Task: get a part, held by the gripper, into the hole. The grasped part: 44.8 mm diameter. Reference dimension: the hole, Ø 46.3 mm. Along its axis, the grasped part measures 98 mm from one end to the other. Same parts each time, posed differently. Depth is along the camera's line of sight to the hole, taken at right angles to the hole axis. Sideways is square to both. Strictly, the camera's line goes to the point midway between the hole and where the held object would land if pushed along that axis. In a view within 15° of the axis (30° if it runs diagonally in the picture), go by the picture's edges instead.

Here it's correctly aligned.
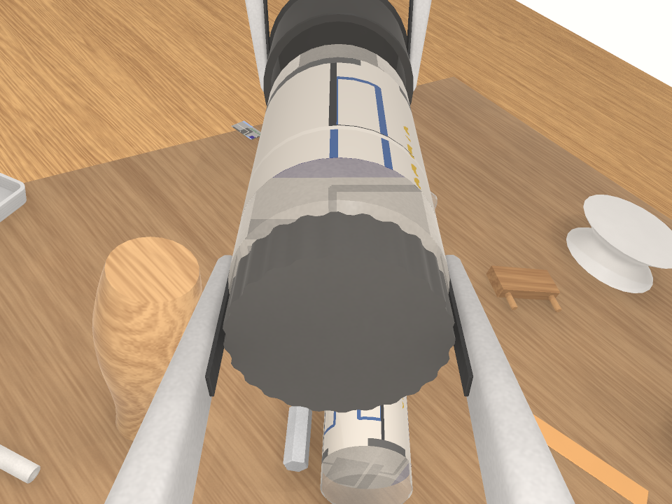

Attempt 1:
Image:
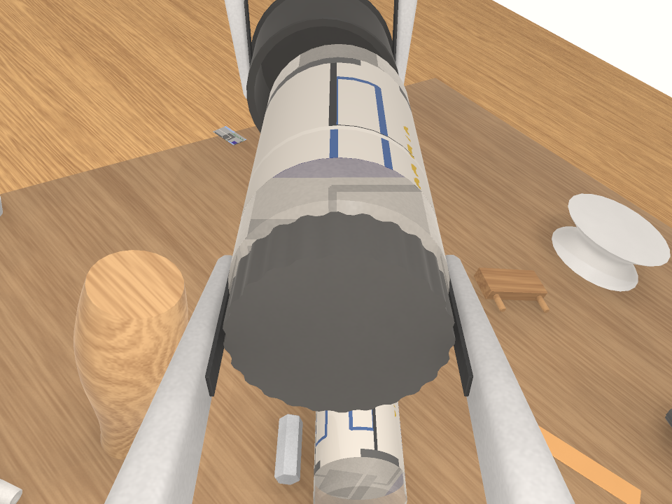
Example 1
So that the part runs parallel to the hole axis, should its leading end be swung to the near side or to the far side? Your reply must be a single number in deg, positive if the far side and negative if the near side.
0
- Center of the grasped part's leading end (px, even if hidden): [338, 112]
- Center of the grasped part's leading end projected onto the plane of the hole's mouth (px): [337, 98]
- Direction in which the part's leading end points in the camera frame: [0.00, -0.63, 0.78]

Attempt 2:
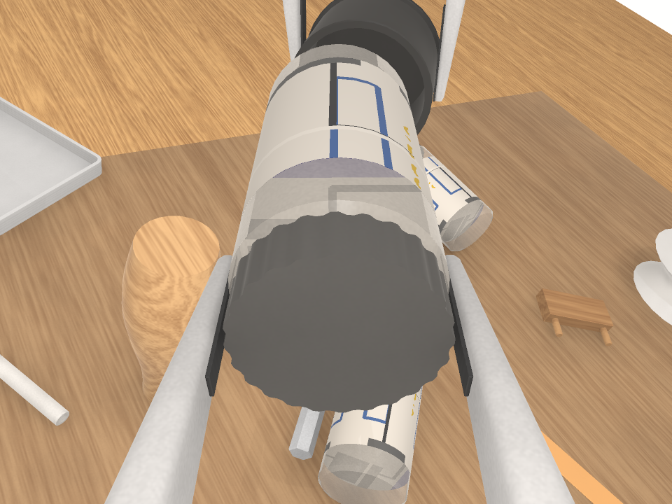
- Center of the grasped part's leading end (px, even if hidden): [338, 112]
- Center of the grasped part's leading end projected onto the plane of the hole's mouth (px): [350, 85]
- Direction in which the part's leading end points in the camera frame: [0.00, -0.63, 0.78]

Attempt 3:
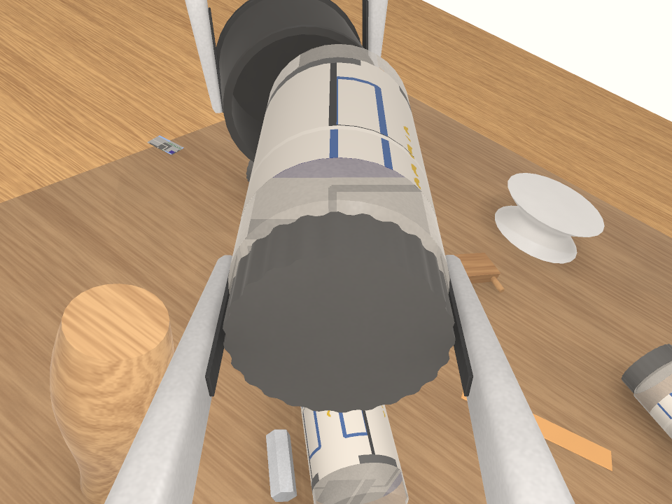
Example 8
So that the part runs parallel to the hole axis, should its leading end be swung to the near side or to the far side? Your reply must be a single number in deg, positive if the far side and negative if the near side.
-5
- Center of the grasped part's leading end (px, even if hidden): [338, 112]
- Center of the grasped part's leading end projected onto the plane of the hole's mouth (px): [335, 106]
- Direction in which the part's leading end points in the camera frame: [0.00, -0.63, 0.78]

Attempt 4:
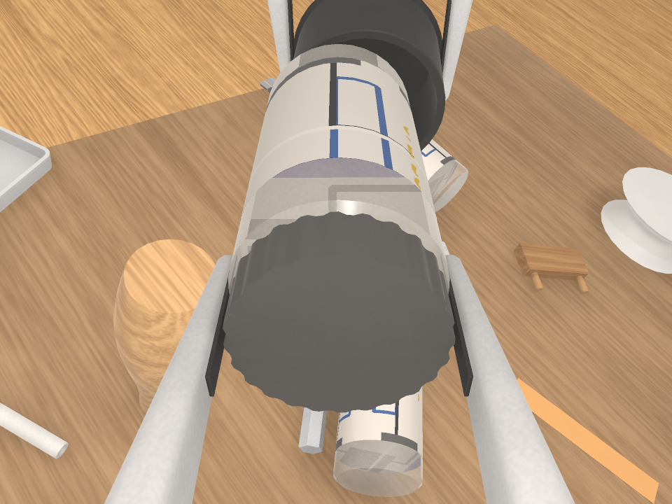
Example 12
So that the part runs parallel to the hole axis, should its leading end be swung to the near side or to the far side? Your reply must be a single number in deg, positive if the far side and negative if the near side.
-7
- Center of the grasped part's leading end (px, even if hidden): [338, 112]
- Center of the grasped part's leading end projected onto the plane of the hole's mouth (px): [339, 107]
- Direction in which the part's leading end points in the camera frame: [0.00, -0.63, 0.78]

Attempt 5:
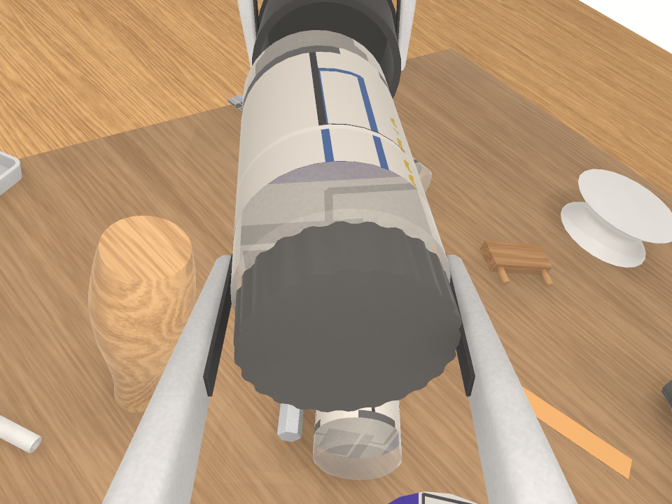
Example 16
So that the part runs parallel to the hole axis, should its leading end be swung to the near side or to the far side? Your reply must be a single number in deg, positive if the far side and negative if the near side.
+1
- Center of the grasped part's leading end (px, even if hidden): [315, 99]
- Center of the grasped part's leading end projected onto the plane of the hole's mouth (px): [317, 68]
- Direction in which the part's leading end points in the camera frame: [-0.09, -0.68, 0.73]

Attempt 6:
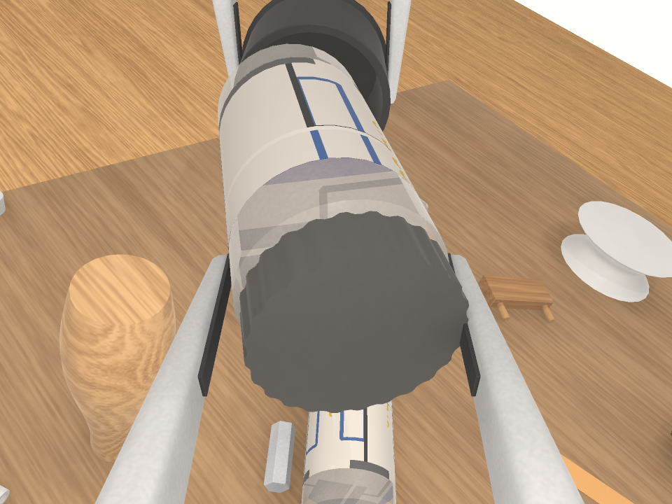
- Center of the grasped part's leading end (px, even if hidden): [289, 112]
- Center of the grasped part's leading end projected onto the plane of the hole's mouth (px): [290, 103]
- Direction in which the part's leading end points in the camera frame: [-0.20, -0.62, 0.76]

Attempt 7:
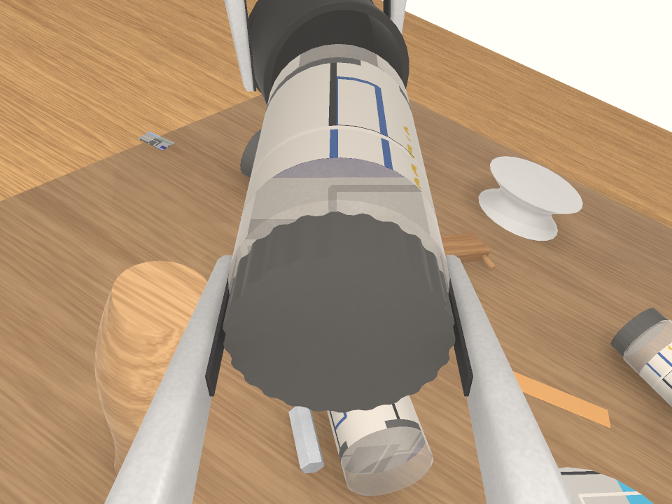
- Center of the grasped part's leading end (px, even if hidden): [338, 112]
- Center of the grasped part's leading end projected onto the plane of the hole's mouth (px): [325, 91]
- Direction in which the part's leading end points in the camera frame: [0.00, -0.63, 0.78]
